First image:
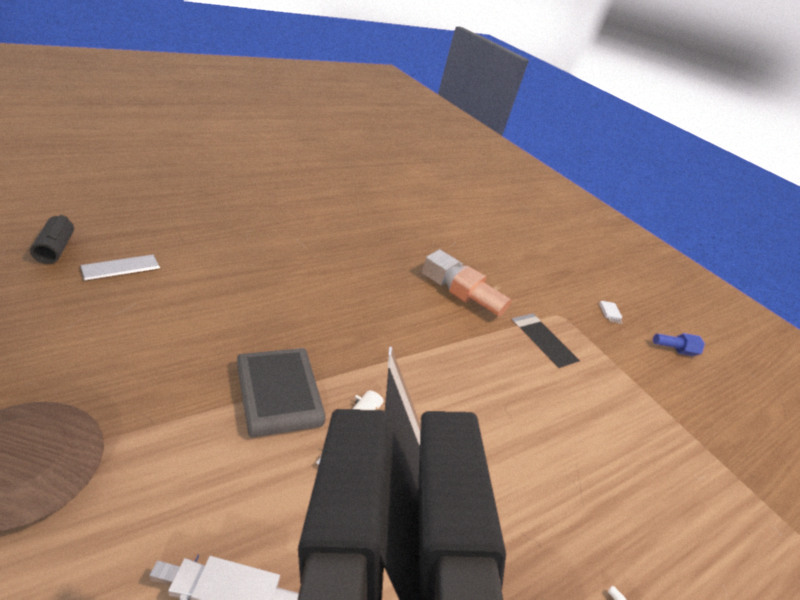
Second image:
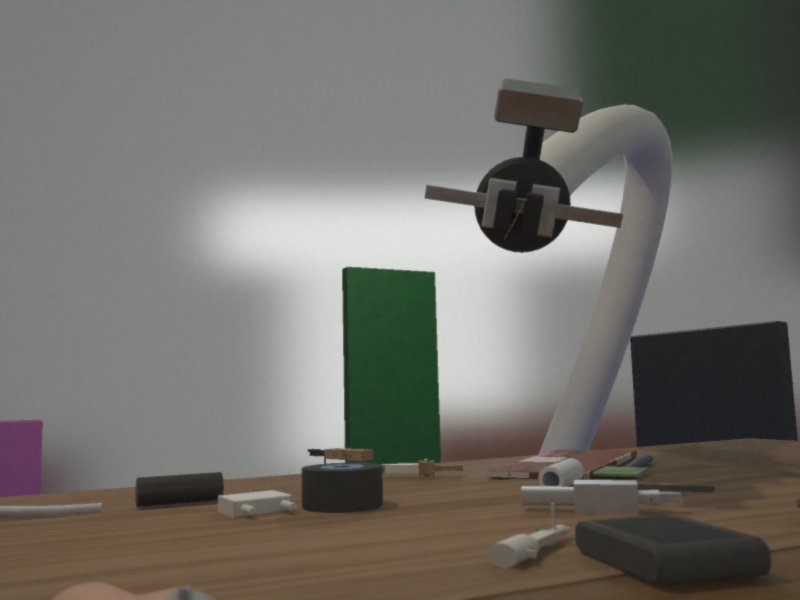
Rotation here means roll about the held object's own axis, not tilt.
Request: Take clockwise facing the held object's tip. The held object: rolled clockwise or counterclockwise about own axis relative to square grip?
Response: Clockwise

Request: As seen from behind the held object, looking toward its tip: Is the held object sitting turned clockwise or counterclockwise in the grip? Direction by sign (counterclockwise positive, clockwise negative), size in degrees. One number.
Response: 19

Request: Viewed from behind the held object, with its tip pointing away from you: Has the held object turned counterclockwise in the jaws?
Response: Yes
